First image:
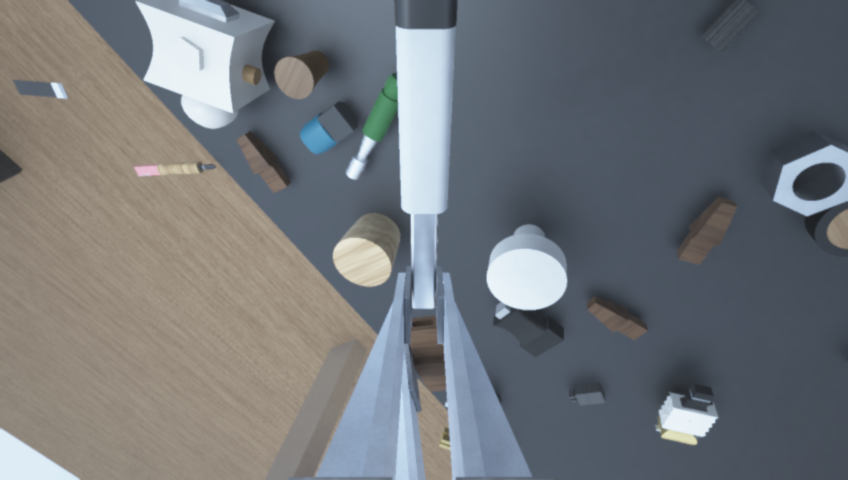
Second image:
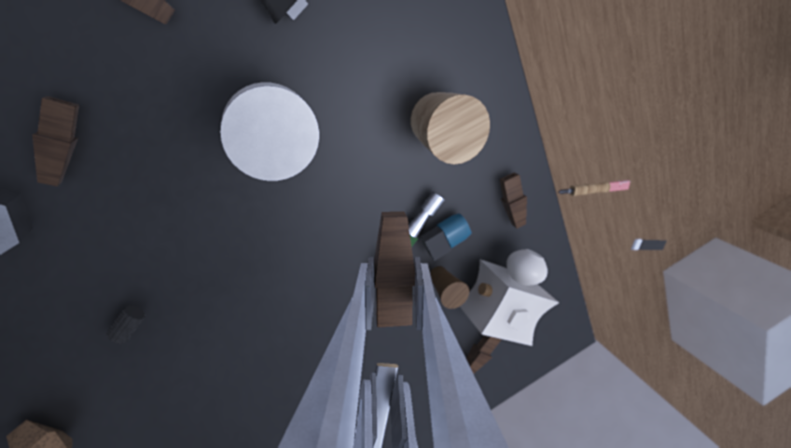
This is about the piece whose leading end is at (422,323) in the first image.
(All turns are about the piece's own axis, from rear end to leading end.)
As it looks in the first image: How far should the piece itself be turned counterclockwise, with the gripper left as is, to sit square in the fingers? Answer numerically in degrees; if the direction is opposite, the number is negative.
7
